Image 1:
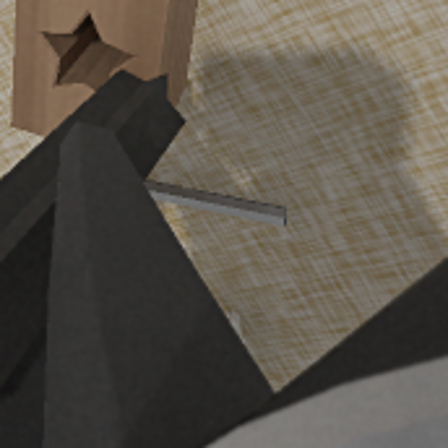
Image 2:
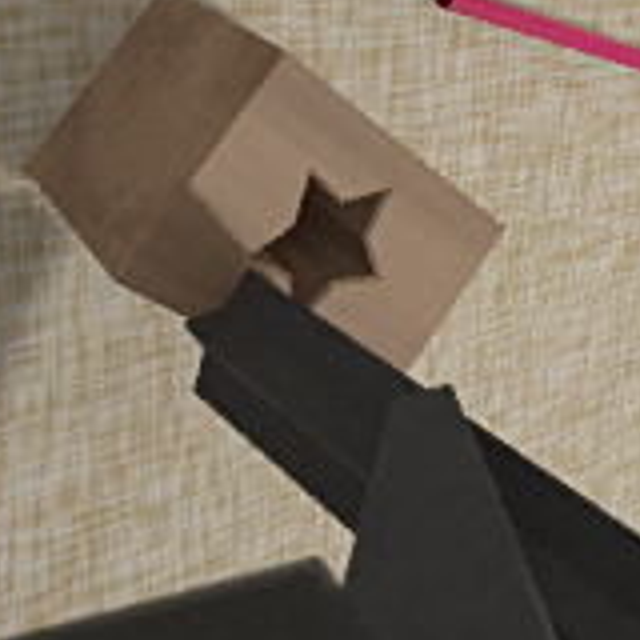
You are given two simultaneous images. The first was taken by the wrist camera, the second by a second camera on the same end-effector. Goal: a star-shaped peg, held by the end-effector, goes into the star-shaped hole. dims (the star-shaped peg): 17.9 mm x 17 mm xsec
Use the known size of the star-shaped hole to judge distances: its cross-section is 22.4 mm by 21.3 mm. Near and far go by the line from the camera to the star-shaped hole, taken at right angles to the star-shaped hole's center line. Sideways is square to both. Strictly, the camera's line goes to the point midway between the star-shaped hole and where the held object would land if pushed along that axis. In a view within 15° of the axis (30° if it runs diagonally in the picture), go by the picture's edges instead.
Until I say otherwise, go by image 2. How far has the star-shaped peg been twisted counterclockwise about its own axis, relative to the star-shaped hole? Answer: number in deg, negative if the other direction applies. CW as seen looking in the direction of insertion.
-24

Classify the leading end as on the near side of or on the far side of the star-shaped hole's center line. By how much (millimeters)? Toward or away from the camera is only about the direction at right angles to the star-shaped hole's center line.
Near side, 3 mm

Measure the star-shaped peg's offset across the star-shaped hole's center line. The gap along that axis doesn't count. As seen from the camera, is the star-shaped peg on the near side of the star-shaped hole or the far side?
near

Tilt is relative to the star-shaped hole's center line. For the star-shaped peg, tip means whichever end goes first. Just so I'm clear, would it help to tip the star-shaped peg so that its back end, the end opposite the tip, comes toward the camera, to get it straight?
Yes

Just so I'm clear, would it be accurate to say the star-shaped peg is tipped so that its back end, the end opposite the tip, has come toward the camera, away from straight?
No

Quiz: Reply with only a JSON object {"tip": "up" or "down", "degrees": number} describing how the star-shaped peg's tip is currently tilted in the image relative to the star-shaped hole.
{"tip": "down", "degrees": 6}

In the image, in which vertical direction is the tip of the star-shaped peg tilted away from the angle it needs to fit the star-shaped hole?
Down

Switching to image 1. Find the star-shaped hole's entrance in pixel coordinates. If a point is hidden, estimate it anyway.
(84, 59)

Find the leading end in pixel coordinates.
(147, 102)

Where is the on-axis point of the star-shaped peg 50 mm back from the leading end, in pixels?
(36, 228)

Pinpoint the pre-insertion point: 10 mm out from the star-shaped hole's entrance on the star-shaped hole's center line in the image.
(67, 80)

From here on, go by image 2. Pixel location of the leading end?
(234, 330)

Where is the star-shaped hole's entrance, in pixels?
(326, 245)

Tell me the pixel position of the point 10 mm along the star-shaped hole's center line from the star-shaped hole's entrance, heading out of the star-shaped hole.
(364, 275)

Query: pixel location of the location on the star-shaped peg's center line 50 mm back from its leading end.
(505, 538)

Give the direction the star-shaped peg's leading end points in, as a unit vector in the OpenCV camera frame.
[-0.70, -0.27, 0.66]

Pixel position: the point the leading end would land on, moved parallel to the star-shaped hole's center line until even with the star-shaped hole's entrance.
(230, 325)

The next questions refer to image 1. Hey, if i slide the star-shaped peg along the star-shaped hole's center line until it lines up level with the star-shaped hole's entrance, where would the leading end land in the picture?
(148, 99)

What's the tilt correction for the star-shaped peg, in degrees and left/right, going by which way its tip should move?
7° left
